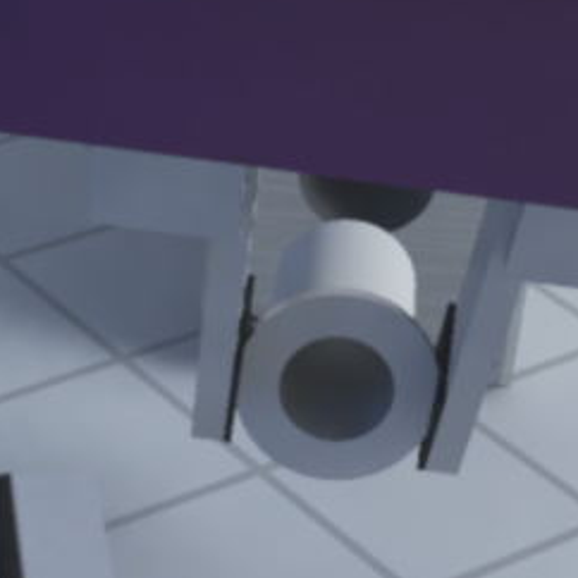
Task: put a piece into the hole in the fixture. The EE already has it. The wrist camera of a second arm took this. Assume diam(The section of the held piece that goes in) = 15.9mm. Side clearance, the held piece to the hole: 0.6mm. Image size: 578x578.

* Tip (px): [344, 285]
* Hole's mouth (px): [367, 174]
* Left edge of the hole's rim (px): [298, 169]
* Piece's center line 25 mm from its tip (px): [337, 378]
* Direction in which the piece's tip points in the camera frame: [0.15, -0.51, 0.85]
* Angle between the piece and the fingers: 54°
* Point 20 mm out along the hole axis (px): [360, 254]
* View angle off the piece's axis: 23°
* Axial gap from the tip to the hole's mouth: 27.8 mm
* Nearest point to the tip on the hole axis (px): [357, 287]
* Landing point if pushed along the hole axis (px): [355, 172]

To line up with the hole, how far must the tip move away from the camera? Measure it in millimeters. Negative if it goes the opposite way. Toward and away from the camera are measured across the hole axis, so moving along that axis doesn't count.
0.1

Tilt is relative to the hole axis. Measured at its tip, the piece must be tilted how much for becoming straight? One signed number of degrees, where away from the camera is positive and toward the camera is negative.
-7°

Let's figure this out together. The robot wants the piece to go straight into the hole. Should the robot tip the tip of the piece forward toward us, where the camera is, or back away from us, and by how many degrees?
Forward toward us, 7 degrees.

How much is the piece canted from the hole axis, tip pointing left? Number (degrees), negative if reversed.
0
